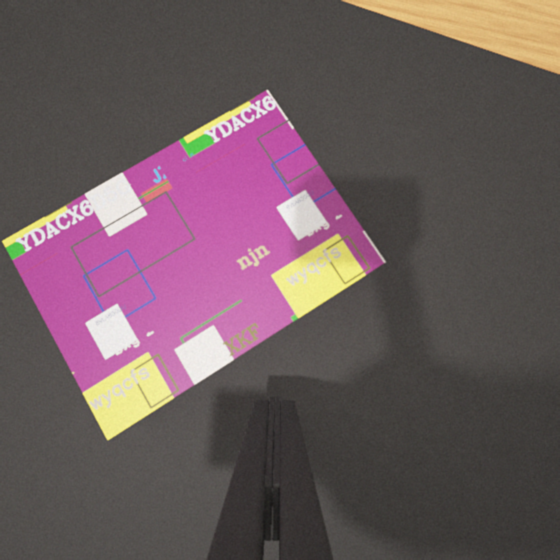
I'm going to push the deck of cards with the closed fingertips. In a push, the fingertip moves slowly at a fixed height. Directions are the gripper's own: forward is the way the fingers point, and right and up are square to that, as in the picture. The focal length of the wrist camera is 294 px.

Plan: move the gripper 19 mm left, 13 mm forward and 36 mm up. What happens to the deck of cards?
It slides along with almost no turn.
